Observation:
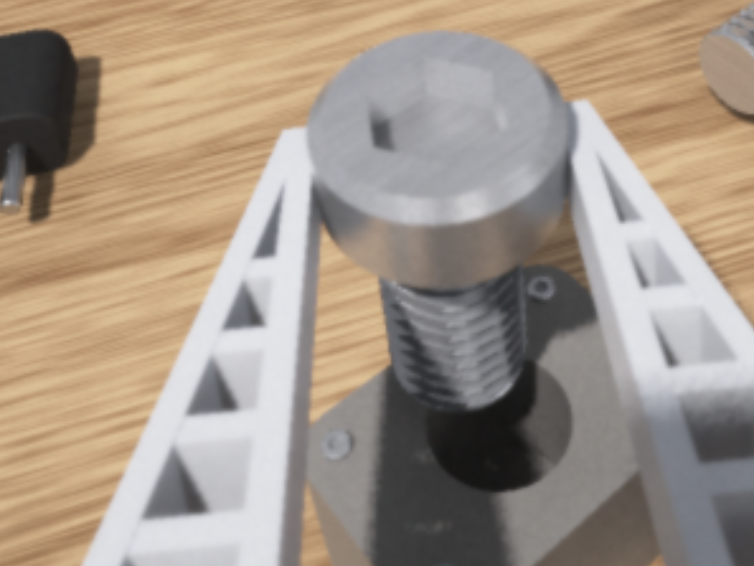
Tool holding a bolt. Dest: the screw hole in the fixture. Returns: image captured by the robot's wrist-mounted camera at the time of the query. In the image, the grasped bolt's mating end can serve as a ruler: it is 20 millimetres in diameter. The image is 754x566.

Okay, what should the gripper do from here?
Shift the bolt 4.7 mm right and 9.1 mm towards the camera. Then slide it straight in.
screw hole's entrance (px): [498, 419]
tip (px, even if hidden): [457, 352]
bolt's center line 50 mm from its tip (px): [435, 111]
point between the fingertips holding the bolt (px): [438, 145]
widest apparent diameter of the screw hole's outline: 148 px
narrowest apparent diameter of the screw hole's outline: 138 px
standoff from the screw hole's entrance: 3.2 mm
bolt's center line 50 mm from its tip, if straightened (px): [428, 109]
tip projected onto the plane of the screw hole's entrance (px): [459, 365]
